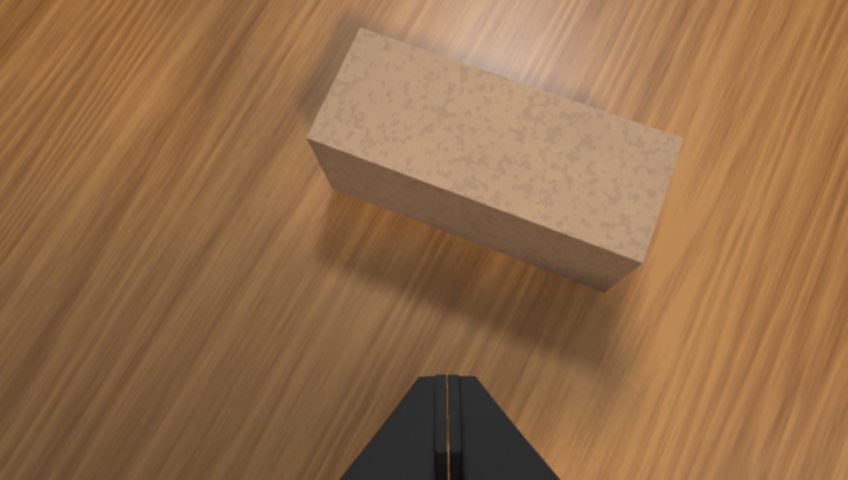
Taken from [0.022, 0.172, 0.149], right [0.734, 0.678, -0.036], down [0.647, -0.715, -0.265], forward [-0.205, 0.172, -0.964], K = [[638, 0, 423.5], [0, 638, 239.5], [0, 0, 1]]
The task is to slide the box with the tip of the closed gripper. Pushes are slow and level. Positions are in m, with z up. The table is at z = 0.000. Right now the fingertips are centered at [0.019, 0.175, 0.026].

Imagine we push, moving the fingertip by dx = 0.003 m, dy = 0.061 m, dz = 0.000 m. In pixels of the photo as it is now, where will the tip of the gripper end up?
[661, 175]

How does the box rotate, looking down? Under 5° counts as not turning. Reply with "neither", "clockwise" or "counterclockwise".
counterclockwise
